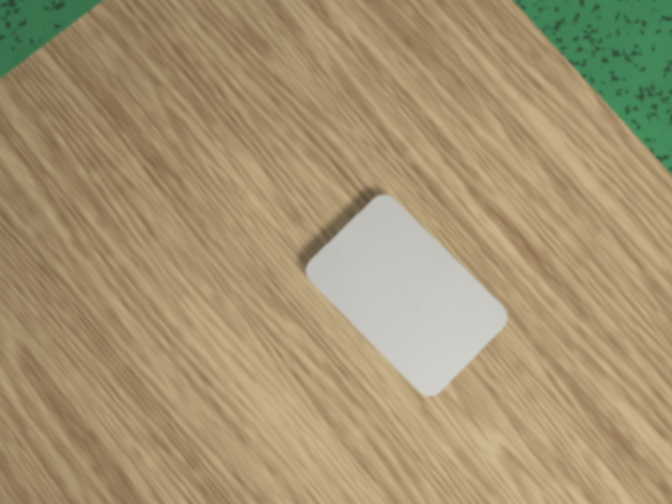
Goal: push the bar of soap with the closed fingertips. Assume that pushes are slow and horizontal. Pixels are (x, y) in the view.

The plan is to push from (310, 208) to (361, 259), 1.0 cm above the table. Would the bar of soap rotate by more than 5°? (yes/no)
no
